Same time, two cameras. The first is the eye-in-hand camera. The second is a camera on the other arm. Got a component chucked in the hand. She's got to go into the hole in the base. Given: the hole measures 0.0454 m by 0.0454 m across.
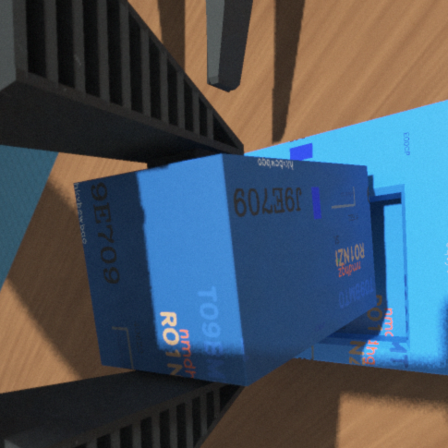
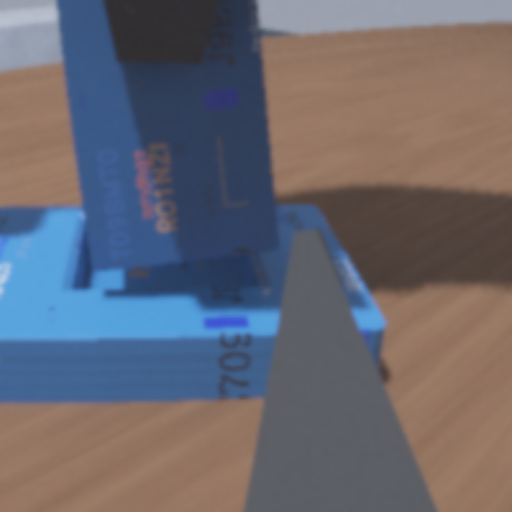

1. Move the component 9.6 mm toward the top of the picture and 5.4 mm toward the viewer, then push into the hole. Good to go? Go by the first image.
No. That move goes the wrong way. Tilt the component's tail end 7.5° toward the top of the picture and 7.4° away from the viewer, pivoting on its tip. Move the component 9.6 mm toward the bottom of the picture and 5.4 mm toward the viewer. Then guide it straight in.
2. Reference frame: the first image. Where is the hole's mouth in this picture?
[335, 270]
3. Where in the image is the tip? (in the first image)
[310, 240]
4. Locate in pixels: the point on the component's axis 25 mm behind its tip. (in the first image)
[269, 249]
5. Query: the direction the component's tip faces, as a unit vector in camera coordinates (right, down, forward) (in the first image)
[0.54, -0.17, 0.83]
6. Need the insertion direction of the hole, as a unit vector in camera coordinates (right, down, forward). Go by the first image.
[0.64, -0.03, 0.76]
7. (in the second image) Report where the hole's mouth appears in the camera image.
[163, 245]
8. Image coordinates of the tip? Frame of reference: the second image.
[184, 236]
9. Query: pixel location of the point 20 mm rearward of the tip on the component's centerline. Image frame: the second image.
[174, 157]
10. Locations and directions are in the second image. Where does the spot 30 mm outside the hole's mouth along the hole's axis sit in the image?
[164, 135]
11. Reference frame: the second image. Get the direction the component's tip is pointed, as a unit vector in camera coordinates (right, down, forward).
[0.09, 0.96, 0.27]
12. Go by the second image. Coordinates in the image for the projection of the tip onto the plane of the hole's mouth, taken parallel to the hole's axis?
[184, 261]
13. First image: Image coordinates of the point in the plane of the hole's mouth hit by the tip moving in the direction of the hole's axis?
[322, 241]
